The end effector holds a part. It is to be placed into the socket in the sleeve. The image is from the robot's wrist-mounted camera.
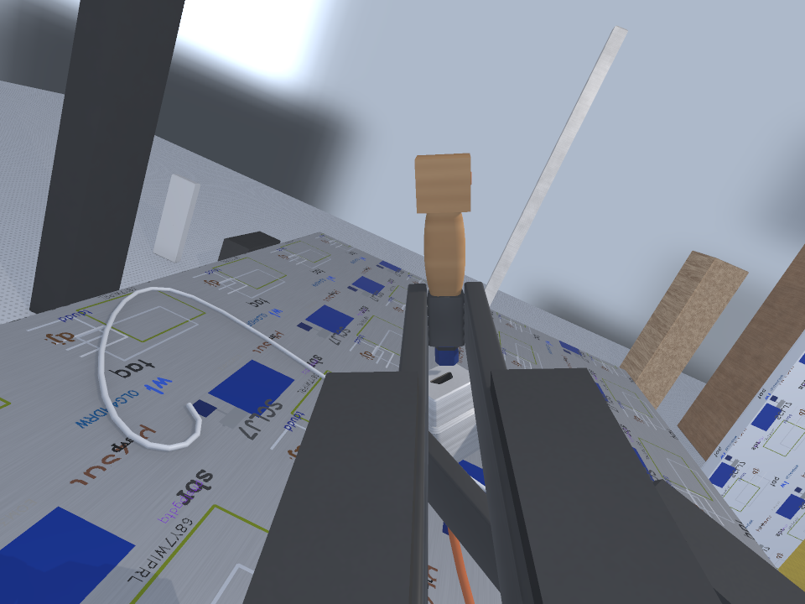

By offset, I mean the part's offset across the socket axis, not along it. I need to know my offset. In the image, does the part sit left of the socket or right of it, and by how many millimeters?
Right of it, 1 mm
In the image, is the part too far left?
No
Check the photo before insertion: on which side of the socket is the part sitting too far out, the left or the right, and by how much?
The right, 1 mm
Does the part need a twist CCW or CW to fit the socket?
It needs a 42° twist CCW.
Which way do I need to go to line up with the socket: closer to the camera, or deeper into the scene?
Closer to the camera.
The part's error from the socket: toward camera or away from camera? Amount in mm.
Away from camera, 4 mm.
